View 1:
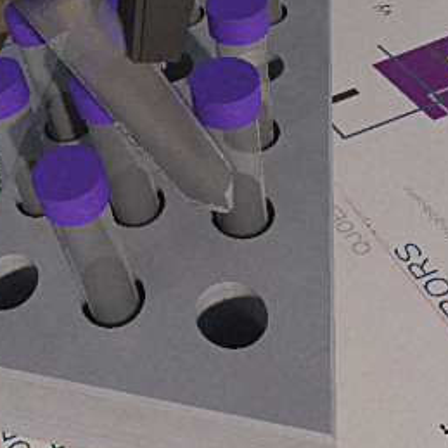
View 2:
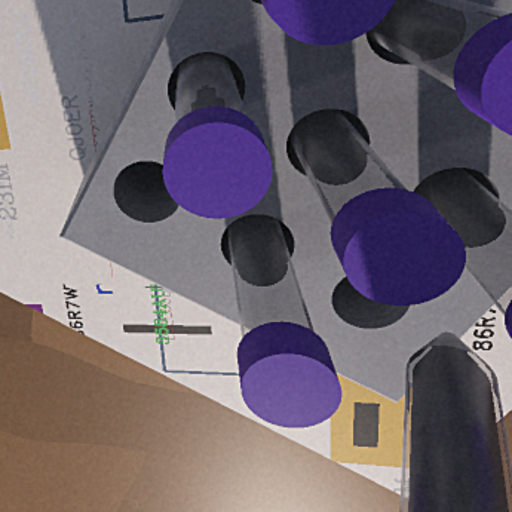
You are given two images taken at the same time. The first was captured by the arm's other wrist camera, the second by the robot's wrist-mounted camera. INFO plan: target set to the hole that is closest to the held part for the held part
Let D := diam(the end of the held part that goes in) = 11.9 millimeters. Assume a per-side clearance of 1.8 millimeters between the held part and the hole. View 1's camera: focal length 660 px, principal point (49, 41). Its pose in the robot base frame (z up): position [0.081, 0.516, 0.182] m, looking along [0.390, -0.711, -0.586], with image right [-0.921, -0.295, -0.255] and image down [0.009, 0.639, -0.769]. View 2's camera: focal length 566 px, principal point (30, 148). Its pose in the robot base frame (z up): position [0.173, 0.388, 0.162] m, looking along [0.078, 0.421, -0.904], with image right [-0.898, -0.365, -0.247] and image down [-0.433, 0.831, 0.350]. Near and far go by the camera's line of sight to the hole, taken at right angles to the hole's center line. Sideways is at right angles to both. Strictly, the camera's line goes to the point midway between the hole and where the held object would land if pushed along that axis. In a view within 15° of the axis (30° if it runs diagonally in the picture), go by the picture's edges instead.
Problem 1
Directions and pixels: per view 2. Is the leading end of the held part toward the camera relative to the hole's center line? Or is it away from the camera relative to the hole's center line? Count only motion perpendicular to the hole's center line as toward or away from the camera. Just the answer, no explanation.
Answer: toward
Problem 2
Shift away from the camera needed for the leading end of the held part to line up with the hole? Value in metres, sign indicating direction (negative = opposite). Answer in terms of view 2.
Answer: 0.0055
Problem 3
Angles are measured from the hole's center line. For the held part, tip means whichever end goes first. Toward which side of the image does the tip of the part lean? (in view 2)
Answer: Right
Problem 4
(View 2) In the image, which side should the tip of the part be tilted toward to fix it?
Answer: Left
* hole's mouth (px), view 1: (230, 314)
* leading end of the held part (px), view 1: (225, 206)
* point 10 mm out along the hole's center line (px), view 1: (226, 288)
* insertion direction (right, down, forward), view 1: [0.25, 0.77, 0.59]
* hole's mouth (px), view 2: (370, 299)
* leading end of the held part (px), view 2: (448, 339)
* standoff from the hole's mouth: 0.0241 m
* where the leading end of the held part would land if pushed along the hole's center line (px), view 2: (401, 265)
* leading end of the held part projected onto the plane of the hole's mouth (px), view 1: (236, 272)
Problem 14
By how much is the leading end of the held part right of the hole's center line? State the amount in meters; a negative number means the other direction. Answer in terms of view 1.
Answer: 0.0026
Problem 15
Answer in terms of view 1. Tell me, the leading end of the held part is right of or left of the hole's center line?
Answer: right
